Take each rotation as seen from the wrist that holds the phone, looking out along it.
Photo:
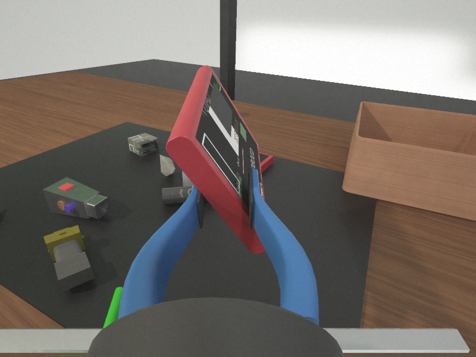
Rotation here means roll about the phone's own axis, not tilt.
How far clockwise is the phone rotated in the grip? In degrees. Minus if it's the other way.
-30
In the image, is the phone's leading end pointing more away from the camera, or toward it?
Away
